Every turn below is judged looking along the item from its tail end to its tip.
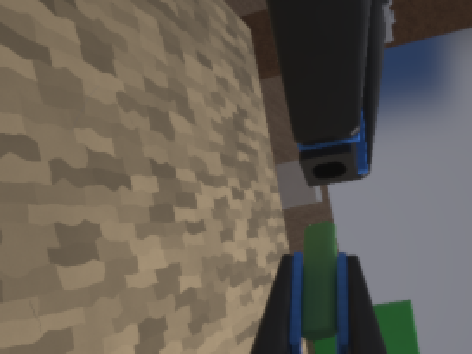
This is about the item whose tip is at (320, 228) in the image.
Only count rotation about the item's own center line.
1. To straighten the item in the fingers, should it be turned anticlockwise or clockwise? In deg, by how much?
clockwise, 26.5°
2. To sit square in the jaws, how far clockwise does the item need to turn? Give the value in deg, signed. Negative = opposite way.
+26.5
